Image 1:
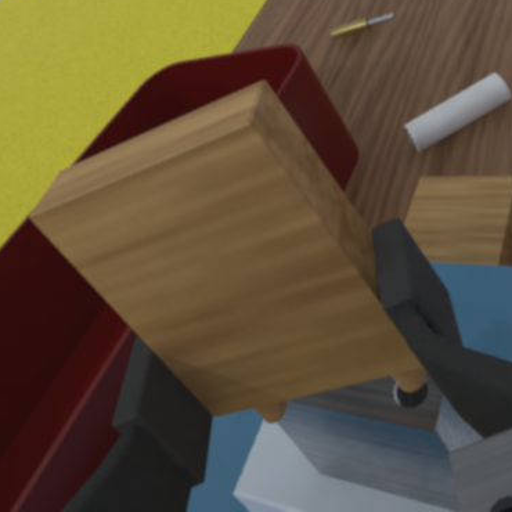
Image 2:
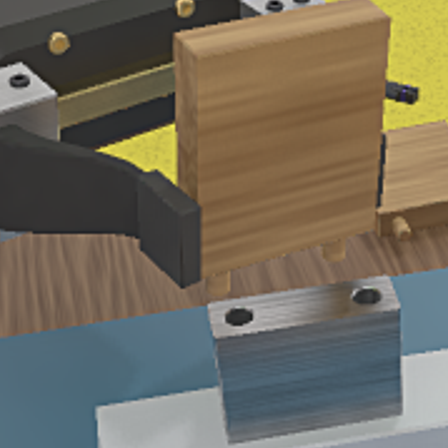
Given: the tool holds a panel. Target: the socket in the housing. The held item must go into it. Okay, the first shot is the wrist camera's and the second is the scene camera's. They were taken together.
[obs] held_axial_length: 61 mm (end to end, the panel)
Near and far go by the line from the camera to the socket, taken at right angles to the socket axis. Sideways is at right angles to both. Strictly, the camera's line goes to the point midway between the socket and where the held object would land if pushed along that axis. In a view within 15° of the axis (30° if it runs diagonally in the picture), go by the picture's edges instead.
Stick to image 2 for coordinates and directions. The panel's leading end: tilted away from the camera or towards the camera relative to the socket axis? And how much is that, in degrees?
1° away
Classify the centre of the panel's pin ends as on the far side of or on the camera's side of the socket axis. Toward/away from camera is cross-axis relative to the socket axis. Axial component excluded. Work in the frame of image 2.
Far side
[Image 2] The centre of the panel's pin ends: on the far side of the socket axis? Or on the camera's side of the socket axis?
Far side
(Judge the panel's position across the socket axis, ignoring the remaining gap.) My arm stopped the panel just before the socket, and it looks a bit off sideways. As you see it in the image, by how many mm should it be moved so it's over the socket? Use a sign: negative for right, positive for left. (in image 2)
-5 mm
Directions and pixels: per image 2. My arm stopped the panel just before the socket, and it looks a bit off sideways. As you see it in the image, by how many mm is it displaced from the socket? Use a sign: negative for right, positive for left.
+5 mm
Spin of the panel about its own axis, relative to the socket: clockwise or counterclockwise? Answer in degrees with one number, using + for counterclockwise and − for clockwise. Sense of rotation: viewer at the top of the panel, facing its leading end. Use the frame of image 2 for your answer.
18
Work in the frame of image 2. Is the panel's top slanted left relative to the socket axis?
No
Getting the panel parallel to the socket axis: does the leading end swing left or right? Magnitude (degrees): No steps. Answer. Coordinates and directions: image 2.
6° right
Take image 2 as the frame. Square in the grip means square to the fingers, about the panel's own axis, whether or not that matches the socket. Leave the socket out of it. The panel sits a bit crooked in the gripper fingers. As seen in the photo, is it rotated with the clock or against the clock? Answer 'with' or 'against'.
with
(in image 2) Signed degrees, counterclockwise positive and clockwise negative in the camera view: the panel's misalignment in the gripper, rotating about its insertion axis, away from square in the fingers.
-9°
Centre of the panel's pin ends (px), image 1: (342, 395)
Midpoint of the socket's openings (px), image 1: (345, 378)
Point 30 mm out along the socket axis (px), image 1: (273, 280)
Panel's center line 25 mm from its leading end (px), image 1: (270, 306)
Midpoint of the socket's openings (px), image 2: (303, 305)
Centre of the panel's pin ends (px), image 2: (276, 273)
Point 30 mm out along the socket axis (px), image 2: (294, 192)
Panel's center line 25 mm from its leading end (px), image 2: (279, 179)
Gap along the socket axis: 6 mm
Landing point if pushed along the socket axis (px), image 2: (278, 293)
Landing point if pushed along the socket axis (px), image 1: (355, 412)
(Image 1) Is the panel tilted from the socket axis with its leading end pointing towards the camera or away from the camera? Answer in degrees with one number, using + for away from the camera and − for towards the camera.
-5
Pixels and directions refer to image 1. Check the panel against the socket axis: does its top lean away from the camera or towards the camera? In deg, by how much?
5° away
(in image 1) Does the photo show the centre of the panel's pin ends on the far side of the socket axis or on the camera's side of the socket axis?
Camera's side
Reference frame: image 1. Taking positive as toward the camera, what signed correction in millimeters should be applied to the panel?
-7 mm
